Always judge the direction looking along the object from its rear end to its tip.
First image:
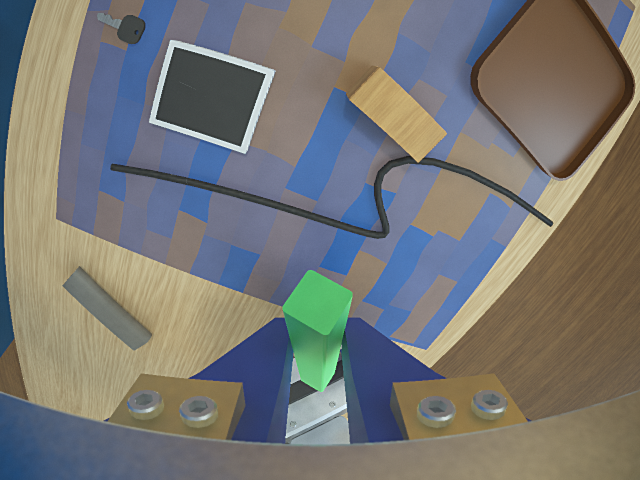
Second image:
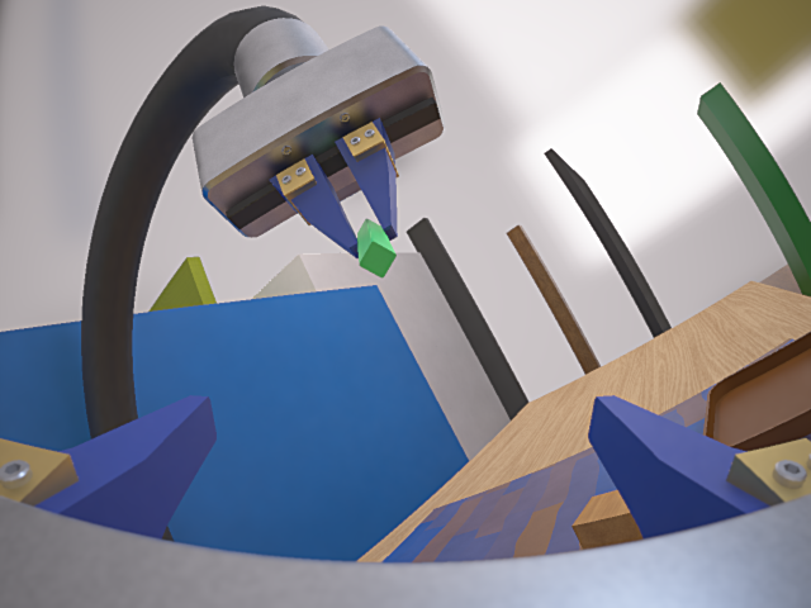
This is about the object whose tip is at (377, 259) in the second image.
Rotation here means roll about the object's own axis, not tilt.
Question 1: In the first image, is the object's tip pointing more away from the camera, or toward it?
Away
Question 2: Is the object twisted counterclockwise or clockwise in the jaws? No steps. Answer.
Clockwise
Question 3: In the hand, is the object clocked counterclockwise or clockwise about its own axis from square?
Clockwise
